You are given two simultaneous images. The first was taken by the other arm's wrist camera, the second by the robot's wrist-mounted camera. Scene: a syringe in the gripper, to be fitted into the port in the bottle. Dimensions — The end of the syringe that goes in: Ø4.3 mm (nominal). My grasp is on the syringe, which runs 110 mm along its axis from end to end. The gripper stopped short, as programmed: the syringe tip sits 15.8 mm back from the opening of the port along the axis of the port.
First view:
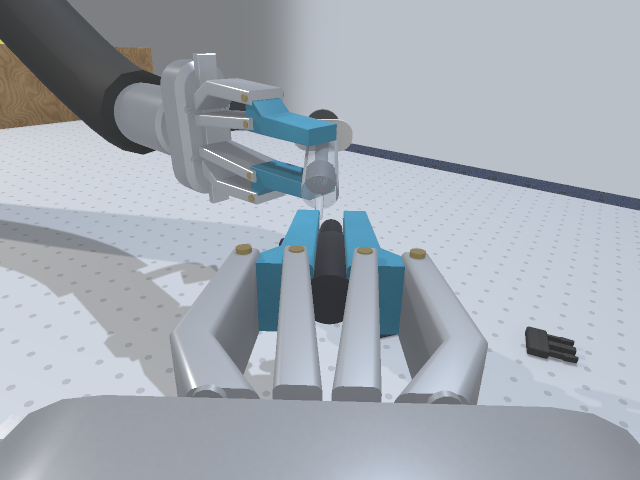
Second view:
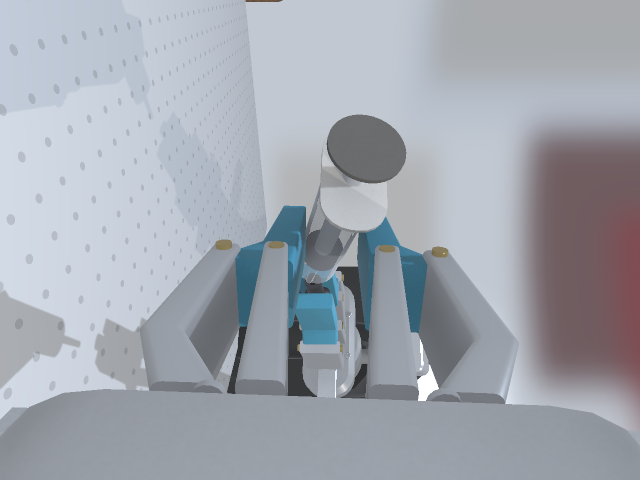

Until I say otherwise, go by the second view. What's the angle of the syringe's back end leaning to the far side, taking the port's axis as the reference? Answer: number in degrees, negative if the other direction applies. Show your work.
Tip at (309, 280)
50 mm back along its center line: (327, 238)
If it were straight, that would be at (294, 235)
The difference has a component of 11.0 px to the near side
At about 2.13 px/mm, that's 11.0 / 2.13 = 5.2 mm
Its back end leans asin(5.2 / 50) = 6° that way, so its tip points to the far side
Answer: -6
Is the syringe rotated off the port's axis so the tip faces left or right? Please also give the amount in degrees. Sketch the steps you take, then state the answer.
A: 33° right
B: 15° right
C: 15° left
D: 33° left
Tip at (309, 280)
50 mm back along its center line: (327, 238)
If it were straight, that would be at (294, 235)
The difference has a component of 30.5 px right
At about 2.42 px/mm, that's 30.5 / 2.42 = 12.6 mm
Its back end leans asin(12.6 / 50) = 15° that way, so its tip points left
Answer: C
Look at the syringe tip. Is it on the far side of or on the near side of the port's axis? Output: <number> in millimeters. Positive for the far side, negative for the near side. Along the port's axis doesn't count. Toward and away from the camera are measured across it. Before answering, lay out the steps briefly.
The second view: tip at (309, 280), port at (312, 280)
The first view: tip at (318, 217), port at (331, 229)
Let g be the gap along the axis, d the offset away from the second view's camera, and s the offset to the right in the second view
s ≈ -1.7 mm
In the second view it looks 0.9 mm out along the axis: 0.39 g + 0.92 d + 0.01 s = 0.9
In the first view it looks 5.5 mm out along the axis: 0.33 g - 0.32 d + 0.89 s = 5.5
Solving: g = 15.7 mm, d = -5.7 mm
Answer: -5.7
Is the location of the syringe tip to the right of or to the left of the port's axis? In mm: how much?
1.7 mm left
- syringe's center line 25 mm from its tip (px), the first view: (320, 190)
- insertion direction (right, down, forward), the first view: [-0.01, 0.36, -0.93]
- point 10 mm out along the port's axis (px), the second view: (310, 274)
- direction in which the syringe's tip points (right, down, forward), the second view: [-0.19, 0.43, 0.88]
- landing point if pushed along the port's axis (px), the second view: (312, 290)
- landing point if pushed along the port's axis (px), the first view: (317, 228)
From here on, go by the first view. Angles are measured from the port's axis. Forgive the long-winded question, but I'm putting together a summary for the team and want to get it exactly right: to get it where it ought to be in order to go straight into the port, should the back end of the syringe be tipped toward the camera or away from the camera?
Away
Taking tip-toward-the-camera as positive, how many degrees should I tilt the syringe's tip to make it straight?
16 degrees
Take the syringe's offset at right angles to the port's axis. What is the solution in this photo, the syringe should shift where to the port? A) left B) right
B
